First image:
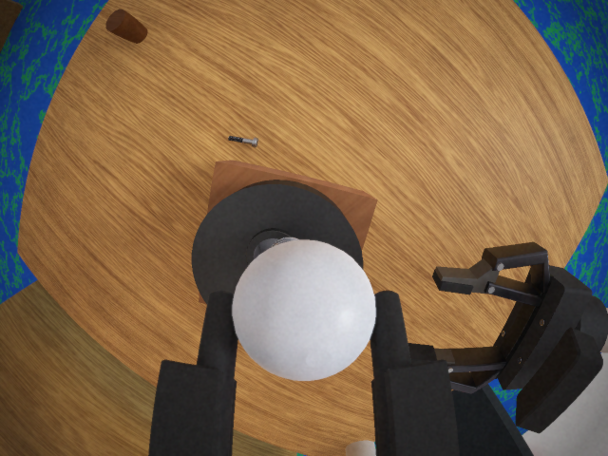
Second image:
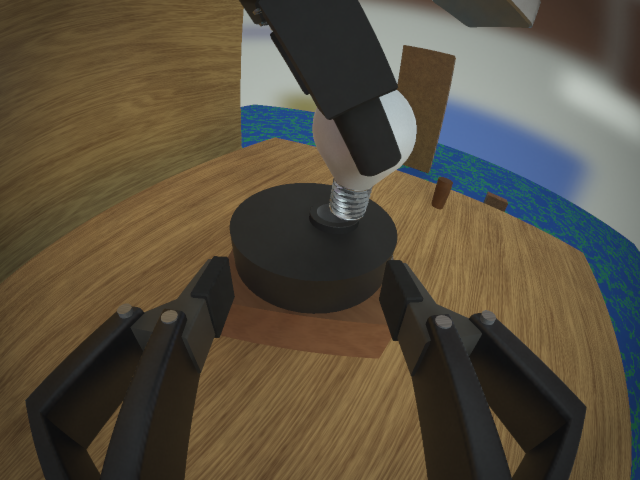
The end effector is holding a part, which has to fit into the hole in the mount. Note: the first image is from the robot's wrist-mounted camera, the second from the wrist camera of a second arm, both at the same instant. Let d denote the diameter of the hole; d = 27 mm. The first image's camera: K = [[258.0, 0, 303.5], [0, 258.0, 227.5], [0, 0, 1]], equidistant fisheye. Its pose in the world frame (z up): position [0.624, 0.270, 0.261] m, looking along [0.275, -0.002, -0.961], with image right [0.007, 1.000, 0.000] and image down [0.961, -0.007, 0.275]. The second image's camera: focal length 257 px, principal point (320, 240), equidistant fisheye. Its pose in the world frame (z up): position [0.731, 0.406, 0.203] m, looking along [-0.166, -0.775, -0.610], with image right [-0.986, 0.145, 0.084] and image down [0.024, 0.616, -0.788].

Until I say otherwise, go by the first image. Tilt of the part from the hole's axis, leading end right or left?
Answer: left
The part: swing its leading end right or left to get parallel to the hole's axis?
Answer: right
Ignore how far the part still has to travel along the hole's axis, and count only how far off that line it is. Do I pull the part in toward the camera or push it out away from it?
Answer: Push it out away from the camera, 7.7 mm.
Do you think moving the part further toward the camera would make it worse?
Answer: Yes
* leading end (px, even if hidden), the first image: (288, 255)
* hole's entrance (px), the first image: (273, 258)
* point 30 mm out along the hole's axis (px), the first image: (267, 278)
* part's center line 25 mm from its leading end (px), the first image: (293, 273)
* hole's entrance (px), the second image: (335, 212)
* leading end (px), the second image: (347, 209)
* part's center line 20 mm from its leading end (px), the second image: (352, 185)
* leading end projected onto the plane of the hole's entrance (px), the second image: (345, 220)
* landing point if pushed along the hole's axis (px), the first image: (289, 250)
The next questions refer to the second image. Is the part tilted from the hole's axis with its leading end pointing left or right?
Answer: left
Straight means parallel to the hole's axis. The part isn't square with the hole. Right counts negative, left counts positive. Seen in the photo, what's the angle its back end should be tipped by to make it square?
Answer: 2°
